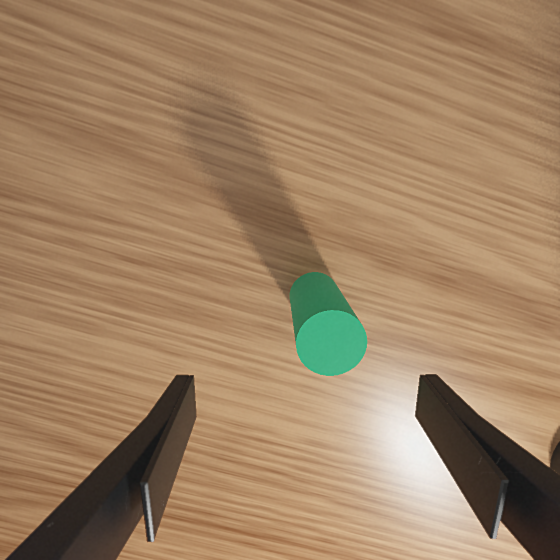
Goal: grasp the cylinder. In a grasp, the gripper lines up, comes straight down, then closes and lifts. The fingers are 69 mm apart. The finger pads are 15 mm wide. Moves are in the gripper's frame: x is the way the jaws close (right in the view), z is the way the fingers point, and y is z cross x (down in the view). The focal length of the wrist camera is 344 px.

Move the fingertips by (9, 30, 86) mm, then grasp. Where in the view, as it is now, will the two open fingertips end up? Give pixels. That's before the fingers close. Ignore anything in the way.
(248, 355) and (367, 355)

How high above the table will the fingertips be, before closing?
56 mm

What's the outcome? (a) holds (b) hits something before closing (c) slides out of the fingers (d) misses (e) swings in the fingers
c
